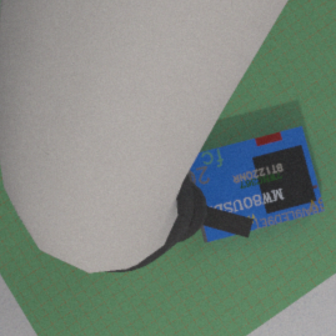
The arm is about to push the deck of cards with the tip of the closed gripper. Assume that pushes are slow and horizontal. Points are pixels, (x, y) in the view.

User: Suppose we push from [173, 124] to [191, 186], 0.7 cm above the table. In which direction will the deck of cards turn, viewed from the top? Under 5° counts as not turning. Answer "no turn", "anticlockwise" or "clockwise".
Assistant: anticlockwise
